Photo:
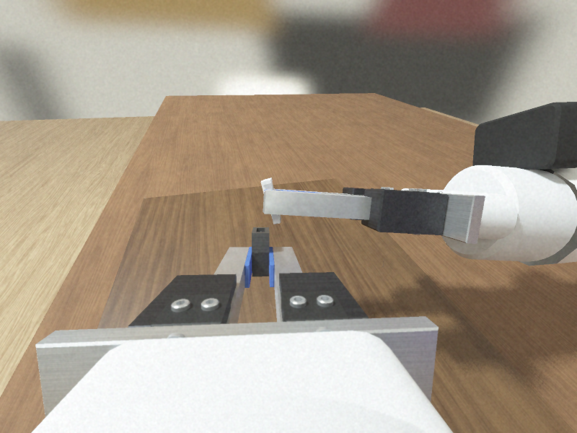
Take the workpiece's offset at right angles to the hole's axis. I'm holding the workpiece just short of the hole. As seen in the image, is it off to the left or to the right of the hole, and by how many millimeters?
To the right, 10.1 mm
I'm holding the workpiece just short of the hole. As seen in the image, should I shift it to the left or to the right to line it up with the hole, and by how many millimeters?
To the left, 10.1 mm
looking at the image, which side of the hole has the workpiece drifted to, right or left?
right
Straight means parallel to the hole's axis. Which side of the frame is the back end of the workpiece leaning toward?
Left
